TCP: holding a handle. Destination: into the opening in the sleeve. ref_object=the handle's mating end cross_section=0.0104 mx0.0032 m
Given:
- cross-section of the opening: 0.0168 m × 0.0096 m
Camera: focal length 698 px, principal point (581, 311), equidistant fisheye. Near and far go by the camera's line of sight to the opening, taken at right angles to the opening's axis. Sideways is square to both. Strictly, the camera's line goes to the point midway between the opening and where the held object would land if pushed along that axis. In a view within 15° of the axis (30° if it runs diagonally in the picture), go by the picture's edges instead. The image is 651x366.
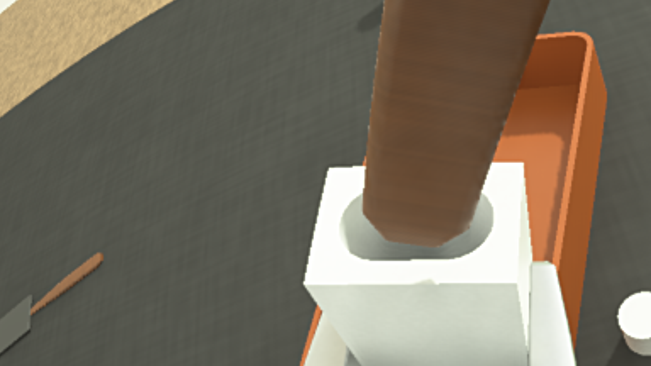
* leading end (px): (412, 236)
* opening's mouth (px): (414, 220)
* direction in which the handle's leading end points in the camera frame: [-0.31, 0.43, 0.85]
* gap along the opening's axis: 3.6 mm
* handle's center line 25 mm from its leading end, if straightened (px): (345, 44)
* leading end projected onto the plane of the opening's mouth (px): (419, 255)
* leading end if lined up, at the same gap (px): (408, 200)

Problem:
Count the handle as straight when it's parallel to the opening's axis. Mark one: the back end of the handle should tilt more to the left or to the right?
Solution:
left

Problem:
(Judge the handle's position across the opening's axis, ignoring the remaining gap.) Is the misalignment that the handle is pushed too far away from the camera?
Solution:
No

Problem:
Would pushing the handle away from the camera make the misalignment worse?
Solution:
No

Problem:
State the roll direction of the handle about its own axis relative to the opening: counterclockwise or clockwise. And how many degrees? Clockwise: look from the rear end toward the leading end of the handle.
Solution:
0°
